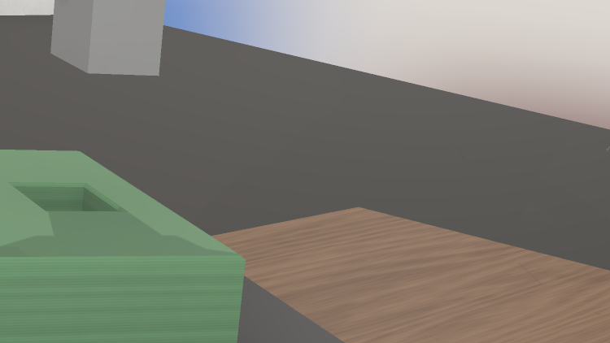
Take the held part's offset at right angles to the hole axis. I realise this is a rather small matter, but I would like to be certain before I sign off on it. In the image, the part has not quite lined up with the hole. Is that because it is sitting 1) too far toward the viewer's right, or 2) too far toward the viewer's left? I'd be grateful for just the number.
1
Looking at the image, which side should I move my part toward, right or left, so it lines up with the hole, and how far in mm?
Left, 5 mm
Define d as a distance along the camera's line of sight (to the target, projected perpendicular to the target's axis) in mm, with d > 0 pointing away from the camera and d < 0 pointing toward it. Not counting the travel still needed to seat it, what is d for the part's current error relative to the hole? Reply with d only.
3
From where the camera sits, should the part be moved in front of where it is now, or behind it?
in front
